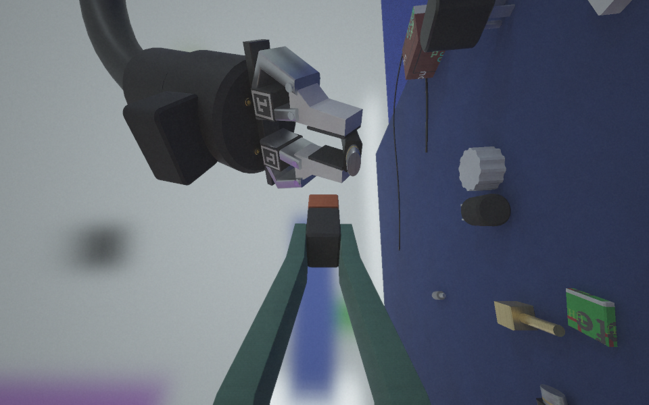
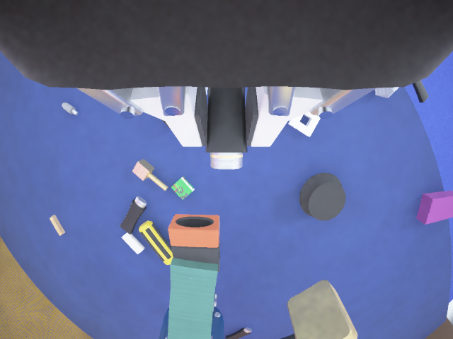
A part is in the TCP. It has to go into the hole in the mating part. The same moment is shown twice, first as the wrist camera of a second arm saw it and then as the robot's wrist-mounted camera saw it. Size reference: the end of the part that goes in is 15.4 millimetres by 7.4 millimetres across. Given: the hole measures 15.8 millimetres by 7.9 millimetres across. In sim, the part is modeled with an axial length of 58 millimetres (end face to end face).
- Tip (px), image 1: (354, 164)
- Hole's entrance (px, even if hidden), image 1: (323, 211)
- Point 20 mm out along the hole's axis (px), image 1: (323, 187)
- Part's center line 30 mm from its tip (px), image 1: (349, 139)
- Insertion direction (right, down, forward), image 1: [0.00, 0.64, -0.77]
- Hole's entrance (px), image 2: (194, 221)
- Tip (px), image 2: (226, 167)
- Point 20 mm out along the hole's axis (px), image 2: (191, 179)
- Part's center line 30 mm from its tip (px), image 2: (226, 103)
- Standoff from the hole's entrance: 20.9 mm
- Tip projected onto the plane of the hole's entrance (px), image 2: (226, 206)
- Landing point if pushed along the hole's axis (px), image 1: (358, 188)
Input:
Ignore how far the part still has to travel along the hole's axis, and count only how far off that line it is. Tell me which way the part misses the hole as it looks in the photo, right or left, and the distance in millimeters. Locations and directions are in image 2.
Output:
Right, 15.6 millimeters
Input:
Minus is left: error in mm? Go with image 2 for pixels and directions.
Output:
15.6 mm
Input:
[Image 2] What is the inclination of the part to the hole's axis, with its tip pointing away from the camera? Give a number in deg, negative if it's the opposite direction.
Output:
0
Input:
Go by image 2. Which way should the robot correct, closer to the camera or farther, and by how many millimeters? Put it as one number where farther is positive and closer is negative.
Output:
-14.6 mm
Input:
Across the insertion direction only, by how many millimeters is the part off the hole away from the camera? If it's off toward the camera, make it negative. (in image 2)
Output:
+14.6 mm
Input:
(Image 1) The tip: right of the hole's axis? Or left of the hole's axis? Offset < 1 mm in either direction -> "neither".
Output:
Right
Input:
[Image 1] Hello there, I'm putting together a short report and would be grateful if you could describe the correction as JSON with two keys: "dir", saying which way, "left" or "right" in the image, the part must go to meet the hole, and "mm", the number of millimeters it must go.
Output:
{"dir": "left", "mm": 17.4}
